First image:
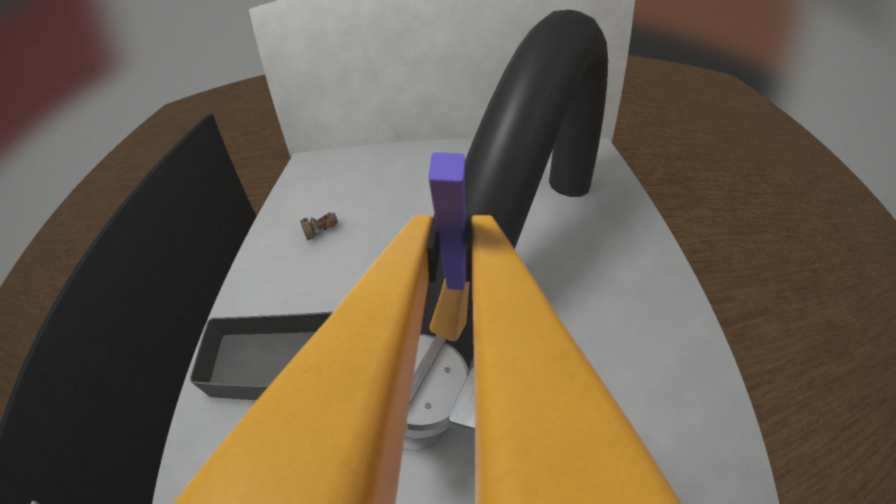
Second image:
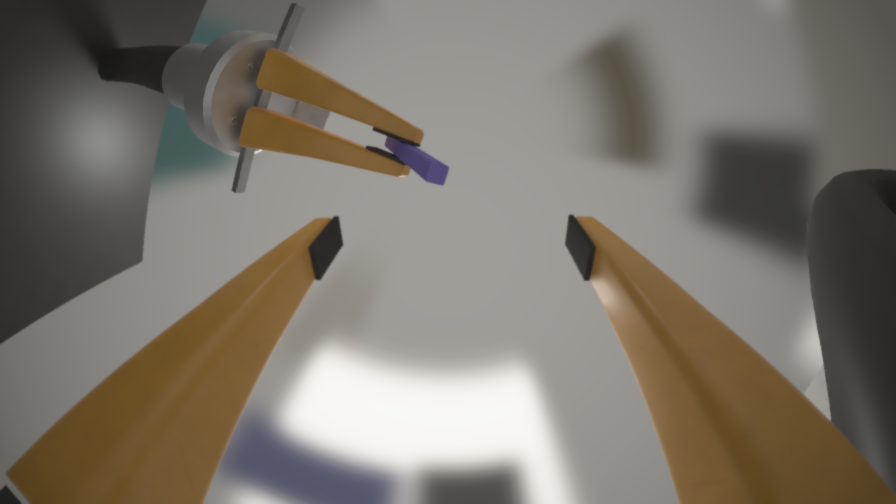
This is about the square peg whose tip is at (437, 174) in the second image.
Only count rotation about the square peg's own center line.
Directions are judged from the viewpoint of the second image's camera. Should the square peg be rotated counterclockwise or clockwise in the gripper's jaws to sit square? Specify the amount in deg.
4° clockwise
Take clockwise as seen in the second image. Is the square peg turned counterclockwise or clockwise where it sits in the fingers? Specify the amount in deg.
4° counterclockwise
